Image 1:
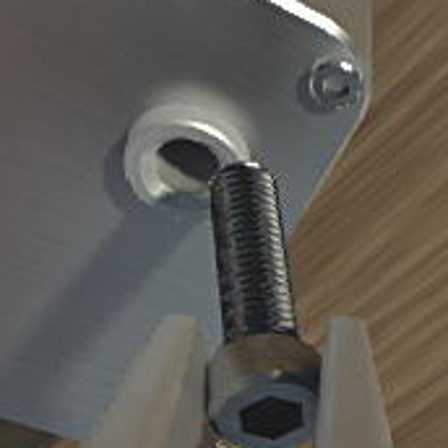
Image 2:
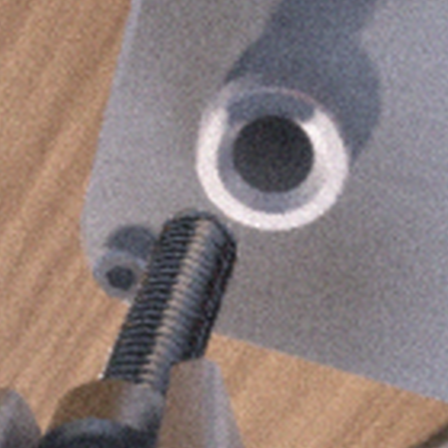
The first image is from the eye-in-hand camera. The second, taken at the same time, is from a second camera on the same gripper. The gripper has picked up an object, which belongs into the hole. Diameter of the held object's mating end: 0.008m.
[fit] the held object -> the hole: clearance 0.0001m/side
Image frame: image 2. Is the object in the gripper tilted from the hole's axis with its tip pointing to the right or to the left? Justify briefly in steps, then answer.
Tip at [199, 244]
20 mm back along its center line: [150, 372]
If it were straight, that would be at [183, 374]
The difference has a component of 33.1 px to the left
At about 11.55 px/mm, that's 33.1 / 11.55 = 2.9 mm
Its rear end leans asin(2.9 / 20) = 8° that way, so its tip points to the right
Answer: Right

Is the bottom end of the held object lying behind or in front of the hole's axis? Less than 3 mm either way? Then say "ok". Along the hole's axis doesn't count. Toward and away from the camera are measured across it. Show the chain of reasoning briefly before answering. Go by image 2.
Image 2: tip at [199, 244], hole at [272, 163]
Image 1: tip at [243, 187], hole at [186, 175]
Let g be the gap along the axis, d the offset away from image 2's camera, and s the offset to the right in image 2
s ≈ -6.3 mm
In image 2 it looks 7.9 mm out along the axis: 0.5 g + 0.87 d + 0.04 s = 7.9
In image 1 it looks -0.1 mm out along the axis: 0.63 g - 0.78 d - 0.03 s = -0.1
Solving: g = 6.5 mm, d = 5.6 mm
Answer: Behind

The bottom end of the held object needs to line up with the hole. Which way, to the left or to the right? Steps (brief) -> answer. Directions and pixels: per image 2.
Tip at [199, 244], hole at [272, 163]
Gap along the axis ≈ 6.5 mm
Pushed straight in, it lands at [203, 206]
Its miss has a component of 64.5 px to the left
Scale that way ≈ 10.22 px/mm
Offset = 64.5 / 10.22 = 6.3 mm
Answer: Right
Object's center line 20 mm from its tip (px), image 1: [258, 312]
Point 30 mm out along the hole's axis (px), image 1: [160, 356]
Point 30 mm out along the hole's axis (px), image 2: [260, 355]
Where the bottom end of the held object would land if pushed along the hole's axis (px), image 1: [246, 151]
